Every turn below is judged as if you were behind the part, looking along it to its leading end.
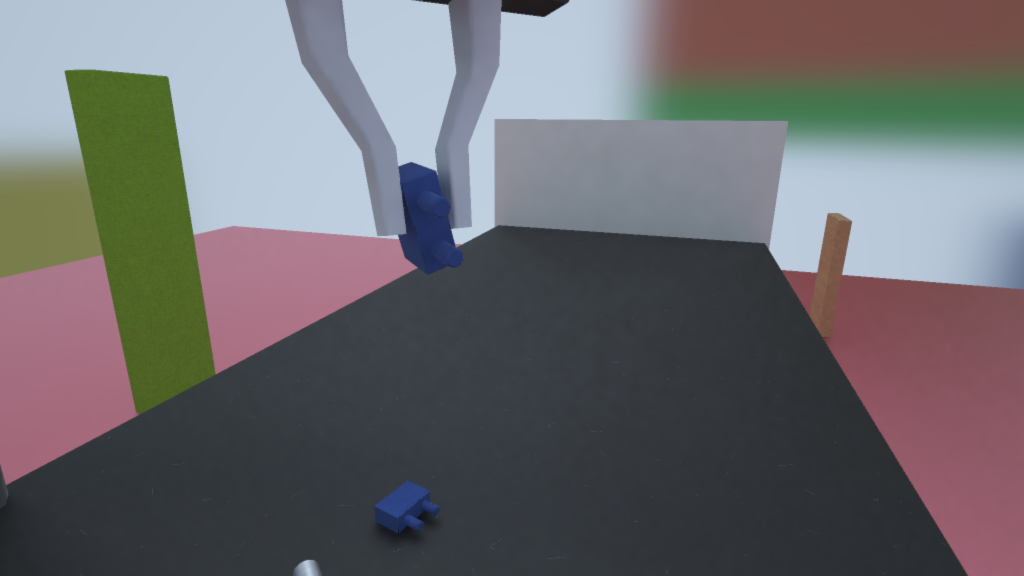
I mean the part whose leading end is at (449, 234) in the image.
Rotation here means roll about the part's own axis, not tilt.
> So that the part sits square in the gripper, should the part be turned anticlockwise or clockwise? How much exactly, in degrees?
16 degrees anticlockwise

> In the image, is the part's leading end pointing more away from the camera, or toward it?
Toward

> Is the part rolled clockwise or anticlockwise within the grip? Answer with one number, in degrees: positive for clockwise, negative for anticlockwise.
16
